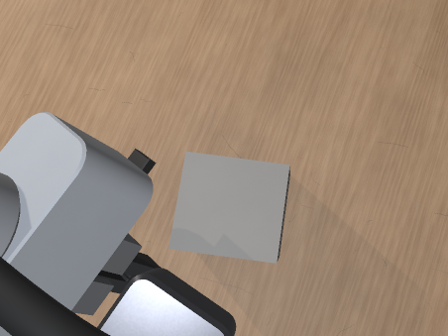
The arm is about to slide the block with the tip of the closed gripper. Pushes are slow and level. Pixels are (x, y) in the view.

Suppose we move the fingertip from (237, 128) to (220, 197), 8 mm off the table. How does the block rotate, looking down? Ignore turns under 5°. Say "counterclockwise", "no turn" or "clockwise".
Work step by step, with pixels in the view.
In the view, it goes mostly down.
The center of mass is at (236, 207).
The push's line passes left of the center of mass.
Pushing down, left of the center of mass, turns it counterclockwise.
Answer: counterclockwise
